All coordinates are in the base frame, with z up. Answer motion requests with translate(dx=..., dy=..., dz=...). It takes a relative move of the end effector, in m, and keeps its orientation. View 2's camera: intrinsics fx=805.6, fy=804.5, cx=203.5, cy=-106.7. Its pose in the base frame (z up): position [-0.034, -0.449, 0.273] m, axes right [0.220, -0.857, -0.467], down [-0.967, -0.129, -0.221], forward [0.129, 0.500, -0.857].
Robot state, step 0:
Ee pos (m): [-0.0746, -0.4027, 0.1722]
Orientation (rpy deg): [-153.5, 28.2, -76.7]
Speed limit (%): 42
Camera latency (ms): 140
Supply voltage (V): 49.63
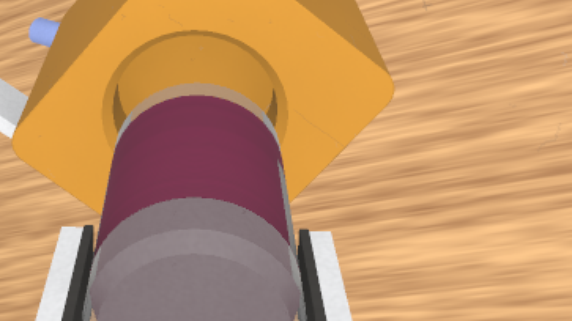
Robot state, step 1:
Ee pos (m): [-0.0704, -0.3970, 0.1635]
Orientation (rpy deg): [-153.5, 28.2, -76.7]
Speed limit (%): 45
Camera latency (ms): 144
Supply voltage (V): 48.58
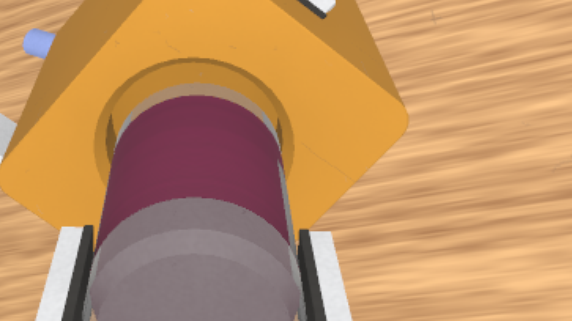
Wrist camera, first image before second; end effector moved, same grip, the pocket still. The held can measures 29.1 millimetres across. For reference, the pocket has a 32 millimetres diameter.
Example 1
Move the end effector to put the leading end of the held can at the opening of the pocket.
translate(dx=0.0001, dy=0.0010, dz=-0.0003)
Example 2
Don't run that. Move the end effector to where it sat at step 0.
translate(dx=-0.0042, dy=-0.0057, dz=0.0087)
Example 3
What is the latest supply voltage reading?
48.58 V
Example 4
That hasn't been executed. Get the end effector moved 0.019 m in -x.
translate(dx=-0.0190, dy=0.0000, dz=0.0000)
